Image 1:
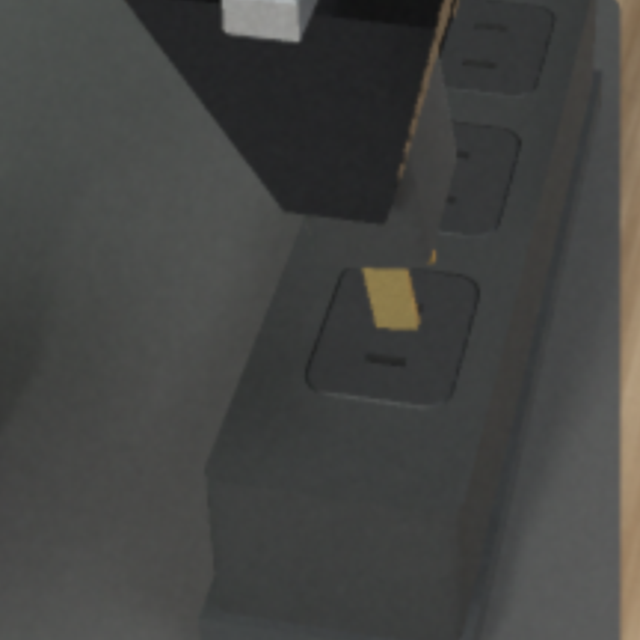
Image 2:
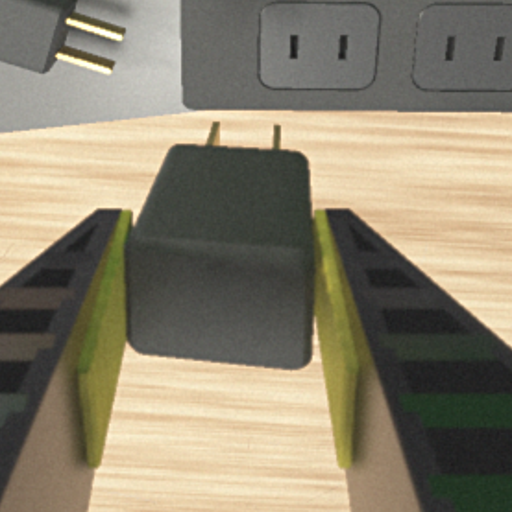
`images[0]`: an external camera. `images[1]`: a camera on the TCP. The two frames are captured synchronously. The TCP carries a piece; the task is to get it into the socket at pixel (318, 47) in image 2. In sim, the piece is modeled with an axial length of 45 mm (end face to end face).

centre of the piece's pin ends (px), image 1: [407, 293]
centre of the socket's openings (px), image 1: [394, 332]
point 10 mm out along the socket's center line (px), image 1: [393, 289]
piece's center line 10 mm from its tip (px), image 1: [397, 249]
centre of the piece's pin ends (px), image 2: [246, 136]
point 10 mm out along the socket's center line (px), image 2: [324, 65]
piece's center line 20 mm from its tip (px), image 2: [236, 193]
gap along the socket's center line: 28.8 mm
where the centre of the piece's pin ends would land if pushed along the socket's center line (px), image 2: [244, 70]
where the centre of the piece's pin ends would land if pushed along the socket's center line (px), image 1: [408, 423]

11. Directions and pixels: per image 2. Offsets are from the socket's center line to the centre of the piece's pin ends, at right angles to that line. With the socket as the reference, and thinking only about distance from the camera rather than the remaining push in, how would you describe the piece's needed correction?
Closer to the camera

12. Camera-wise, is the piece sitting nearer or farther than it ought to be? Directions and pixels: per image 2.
farther

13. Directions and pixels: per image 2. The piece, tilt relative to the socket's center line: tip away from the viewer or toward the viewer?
away

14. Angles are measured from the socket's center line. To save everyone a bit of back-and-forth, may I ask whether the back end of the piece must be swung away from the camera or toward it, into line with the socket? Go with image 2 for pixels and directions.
Away

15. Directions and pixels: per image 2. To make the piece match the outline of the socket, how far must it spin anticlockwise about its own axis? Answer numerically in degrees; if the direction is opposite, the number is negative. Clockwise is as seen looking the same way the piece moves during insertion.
-1

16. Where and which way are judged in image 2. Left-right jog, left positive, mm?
-20.0 mm

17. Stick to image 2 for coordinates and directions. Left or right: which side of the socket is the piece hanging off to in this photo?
left

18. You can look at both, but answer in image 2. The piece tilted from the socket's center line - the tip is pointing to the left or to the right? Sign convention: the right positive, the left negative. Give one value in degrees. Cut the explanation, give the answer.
+5

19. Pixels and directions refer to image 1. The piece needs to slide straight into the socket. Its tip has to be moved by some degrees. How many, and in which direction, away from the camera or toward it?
4 degrees, toward the camera.

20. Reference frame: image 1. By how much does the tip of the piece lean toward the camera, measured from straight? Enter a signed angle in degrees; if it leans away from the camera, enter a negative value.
-4°
